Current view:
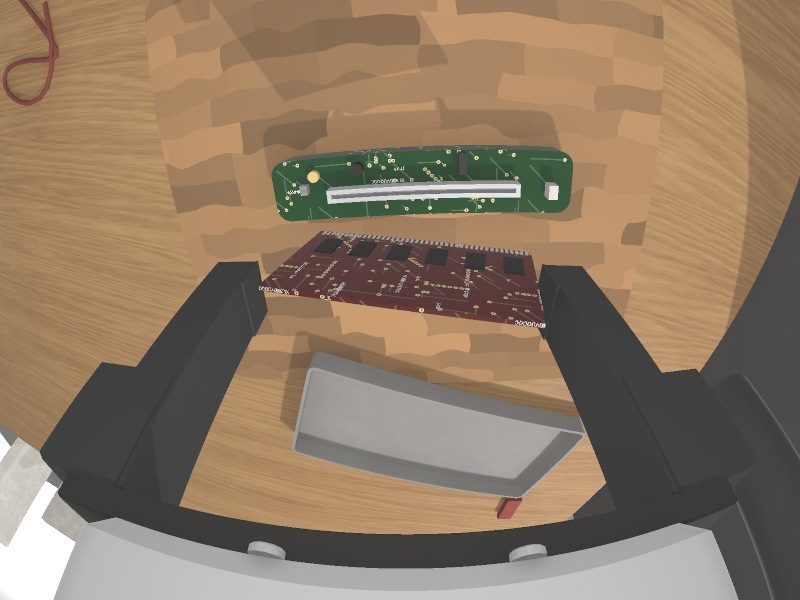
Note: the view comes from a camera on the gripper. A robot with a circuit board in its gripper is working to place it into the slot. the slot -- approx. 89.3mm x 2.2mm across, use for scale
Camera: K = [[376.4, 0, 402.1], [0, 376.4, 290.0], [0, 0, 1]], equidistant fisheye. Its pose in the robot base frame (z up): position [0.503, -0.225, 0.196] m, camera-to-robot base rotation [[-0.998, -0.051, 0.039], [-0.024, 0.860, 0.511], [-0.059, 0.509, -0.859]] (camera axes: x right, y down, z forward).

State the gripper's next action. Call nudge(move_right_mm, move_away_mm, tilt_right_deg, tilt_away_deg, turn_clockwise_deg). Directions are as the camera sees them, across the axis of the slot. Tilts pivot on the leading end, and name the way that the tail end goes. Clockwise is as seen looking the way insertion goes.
nudge(-0.1, -11.9, 9, 2, -4)
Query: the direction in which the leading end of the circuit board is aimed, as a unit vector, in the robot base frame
[-0.16, 0.03, -0.99]
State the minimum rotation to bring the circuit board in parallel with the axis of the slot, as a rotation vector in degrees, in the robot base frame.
[-2, -9, 0]
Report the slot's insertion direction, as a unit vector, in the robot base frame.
[0.00, 0.00, -1.00]
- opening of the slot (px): (423, 192)
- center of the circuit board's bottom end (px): (421, 241)
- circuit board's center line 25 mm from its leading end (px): (409, 267)
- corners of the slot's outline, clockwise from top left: (334, 194), (513, 188), (512, 192), (334, 199)
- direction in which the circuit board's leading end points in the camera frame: [0.22, -0.47, 0.86]
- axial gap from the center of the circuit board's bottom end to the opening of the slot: 32 mm
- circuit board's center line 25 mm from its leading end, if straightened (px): (420, 269)
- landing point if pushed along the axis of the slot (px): (422, 215)
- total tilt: 9°
